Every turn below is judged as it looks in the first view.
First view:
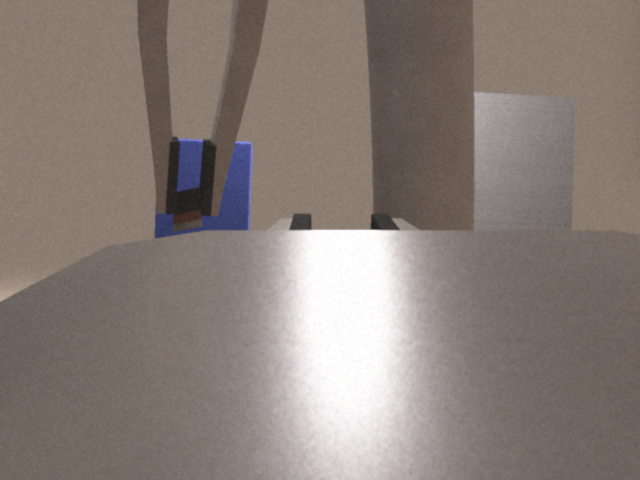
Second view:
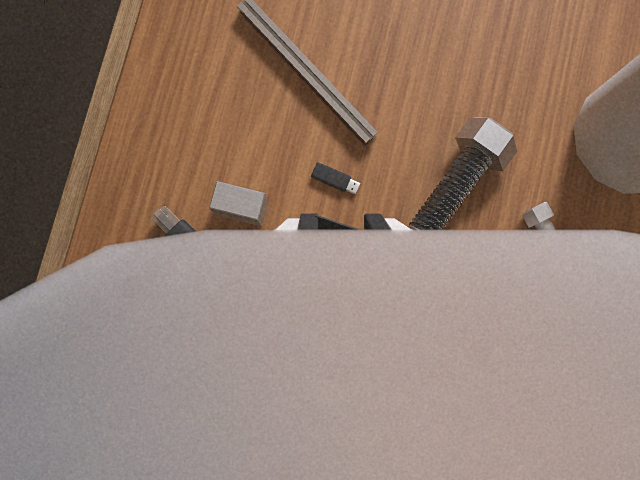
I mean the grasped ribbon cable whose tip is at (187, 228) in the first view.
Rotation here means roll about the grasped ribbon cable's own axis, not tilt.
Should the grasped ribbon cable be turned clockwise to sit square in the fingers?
Yes

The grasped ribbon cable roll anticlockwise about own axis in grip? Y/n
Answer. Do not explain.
Yes

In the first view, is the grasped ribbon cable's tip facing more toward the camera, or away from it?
Toward

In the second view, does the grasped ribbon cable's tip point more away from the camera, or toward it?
Away
